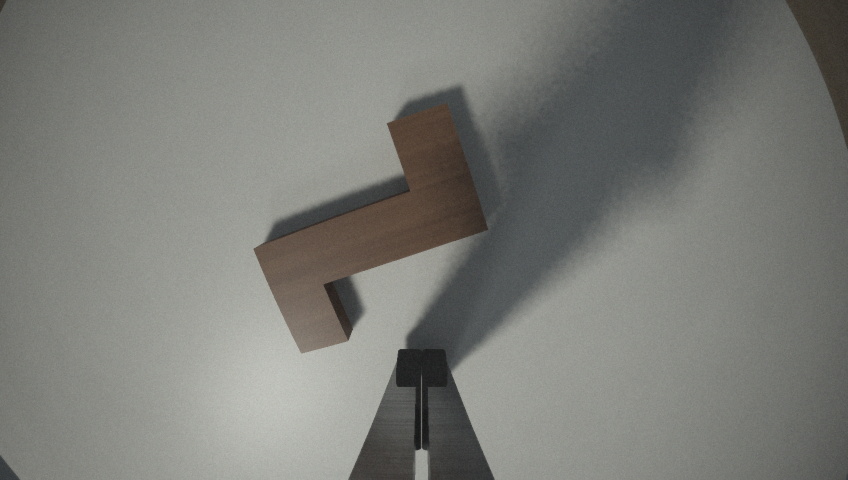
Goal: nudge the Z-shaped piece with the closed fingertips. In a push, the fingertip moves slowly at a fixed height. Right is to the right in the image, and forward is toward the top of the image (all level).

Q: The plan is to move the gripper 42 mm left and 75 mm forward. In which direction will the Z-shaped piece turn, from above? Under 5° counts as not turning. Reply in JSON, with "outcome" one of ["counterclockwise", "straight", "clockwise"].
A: {"outcome": "clockwise"}

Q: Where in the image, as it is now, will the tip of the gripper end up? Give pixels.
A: (301, 176)

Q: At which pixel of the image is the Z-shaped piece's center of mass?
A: (366, 236)
